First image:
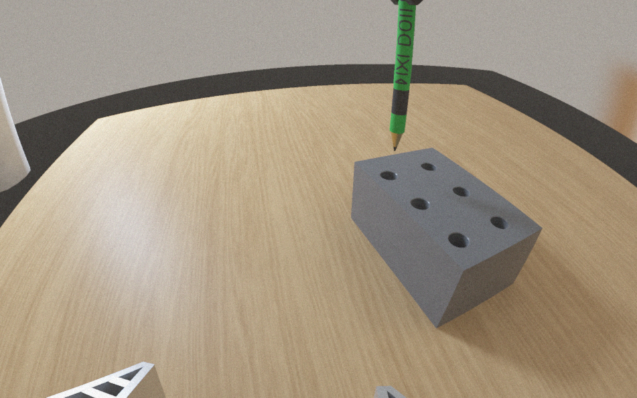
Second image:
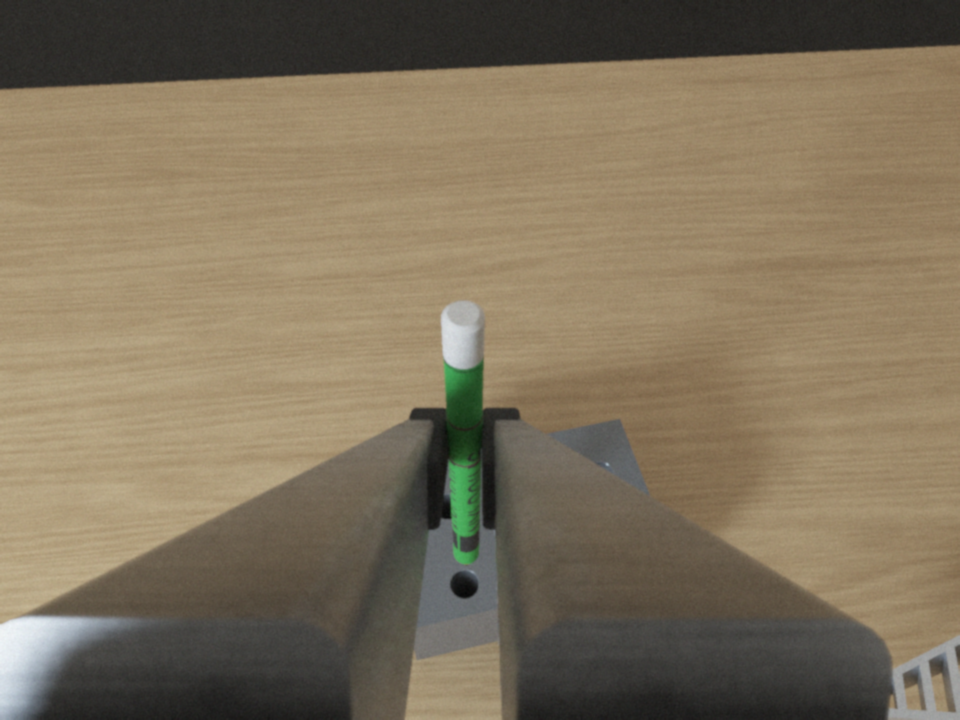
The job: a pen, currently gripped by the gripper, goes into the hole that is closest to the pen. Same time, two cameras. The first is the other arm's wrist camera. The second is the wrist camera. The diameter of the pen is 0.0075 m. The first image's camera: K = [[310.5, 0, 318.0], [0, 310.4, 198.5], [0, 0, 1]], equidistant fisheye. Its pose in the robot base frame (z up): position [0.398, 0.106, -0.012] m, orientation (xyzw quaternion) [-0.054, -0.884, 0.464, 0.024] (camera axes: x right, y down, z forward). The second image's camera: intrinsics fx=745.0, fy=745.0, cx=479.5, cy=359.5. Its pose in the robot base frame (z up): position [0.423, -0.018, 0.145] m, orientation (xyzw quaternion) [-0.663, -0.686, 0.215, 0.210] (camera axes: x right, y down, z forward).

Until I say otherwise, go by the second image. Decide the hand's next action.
Shift the pen 0.8 mm to the left and 1.1 mm nearer to the camera. Then guide it straight in.
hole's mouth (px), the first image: [388, 175]
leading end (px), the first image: [394, 151]
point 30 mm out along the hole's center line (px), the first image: [395, 121]
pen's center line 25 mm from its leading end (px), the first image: [400, 102]
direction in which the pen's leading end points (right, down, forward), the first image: [0.01, 0.82, 0.57]
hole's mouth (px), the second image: [464, 583]
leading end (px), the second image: [466, 564]
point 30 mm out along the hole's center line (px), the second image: [463, 549]
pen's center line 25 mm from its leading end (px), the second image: [466, 533]
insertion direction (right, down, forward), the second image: [0.00, 0.57, 0.82]
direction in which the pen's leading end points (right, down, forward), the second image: [-0.01, 0.57, 0.82]
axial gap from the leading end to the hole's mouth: 14.3 mm
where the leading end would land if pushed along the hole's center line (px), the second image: [467, 580]
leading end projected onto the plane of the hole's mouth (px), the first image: [391, 175]
